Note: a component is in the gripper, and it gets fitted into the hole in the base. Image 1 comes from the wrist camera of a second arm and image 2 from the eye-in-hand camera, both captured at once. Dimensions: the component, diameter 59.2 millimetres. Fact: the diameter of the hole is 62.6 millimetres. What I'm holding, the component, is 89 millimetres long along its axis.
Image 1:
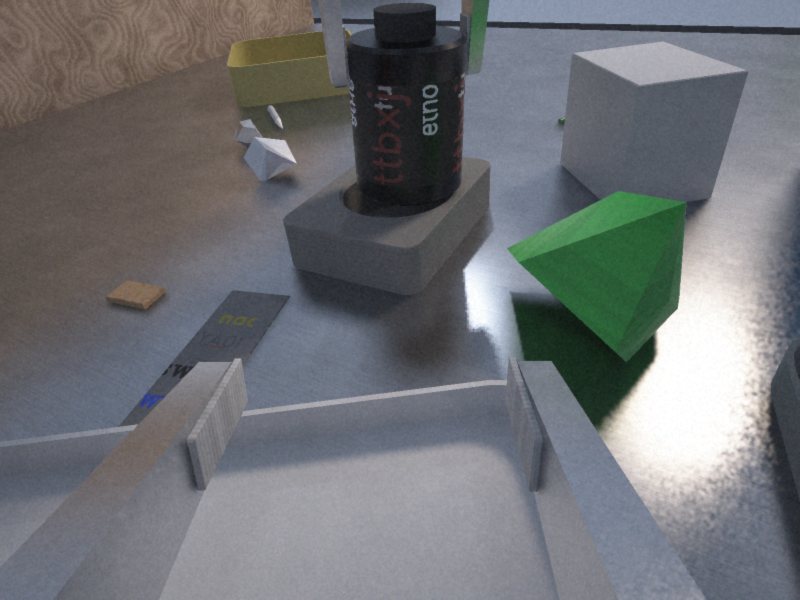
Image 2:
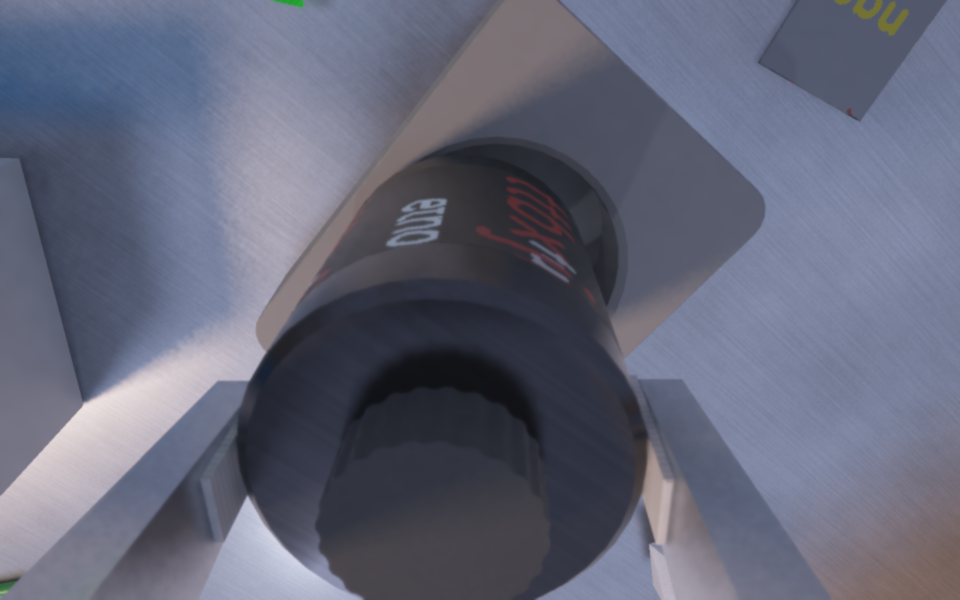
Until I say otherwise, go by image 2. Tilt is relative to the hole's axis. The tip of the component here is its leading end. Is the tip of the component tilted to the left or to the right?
The tip is tilted to the right.

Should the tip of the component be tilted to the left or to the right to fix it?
The tip should be tilted to the left.

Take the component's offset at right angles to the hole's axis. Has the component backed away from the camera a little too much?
No

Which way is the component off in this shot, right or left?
It's off to the left.

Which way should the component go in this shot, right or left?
It should go right.
